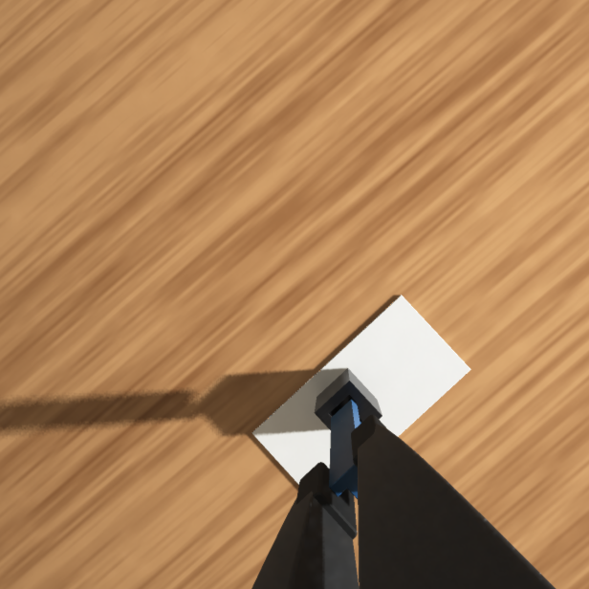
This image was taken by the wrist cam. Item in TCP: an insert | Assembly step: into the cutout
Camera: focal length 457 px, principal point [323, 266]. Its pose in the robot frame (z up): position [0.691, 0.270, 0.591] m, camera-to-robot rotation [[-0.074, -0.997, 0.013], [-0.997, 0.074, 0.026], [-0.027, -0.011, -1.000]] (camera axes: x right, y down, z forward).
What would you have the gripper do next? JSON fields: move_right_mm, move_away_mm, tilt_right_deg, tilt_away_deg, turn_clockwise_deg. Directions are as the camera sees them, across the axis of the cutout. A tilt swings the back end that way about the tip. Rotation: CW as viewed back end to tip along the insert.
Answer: {"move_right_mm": -0.8, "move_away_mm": 0.6, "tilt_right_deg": 0, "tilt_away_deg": 0, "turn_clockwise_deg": 0}
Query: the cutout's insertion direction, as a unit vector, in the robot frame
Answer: [0.00, 0.00, -1.00]
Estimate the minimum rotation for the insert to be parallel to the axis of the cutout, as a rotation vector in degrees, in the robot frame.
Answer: [0, 0, 0]
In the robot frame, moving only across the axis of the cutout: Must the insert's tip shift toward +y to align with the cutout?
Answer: Yes
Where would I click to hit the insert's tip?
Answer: [350, 418]
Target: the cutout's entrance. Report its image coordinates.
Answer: [348, 414]
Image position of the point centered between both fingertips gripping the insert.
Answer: [352, 465]
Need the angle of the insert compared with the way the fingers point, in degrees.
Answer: 0 degrees
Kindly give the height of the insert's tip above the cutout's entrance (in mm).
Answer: 7.6 mm
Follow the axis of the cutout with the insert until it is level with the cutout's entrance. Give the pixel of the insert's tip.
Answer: [350, 413]
